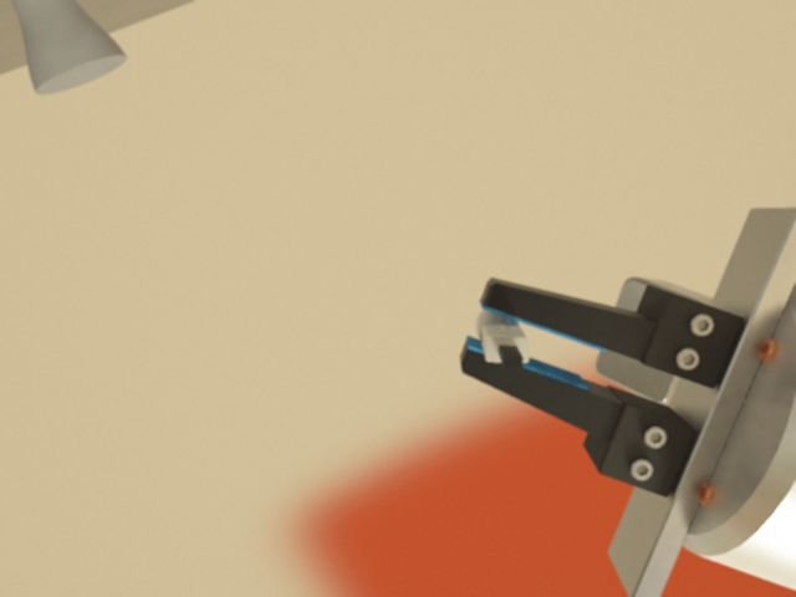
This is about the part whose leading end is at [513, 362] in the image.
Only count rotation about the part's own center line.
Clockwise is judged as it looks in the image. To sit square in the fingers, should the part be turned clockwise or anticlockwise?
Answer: clockwise
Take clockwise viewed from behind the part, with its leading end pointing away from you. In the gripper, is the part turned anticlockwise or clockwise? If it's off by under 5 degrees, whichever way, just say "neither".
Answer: clockwise
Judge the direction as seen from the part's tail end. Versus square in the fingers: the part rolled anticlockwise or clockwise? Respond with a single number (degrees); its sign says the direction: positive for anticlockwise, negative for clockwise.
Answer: -18
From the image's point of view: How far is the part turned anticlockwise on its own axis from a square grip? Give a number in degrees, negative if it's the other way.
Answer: +18
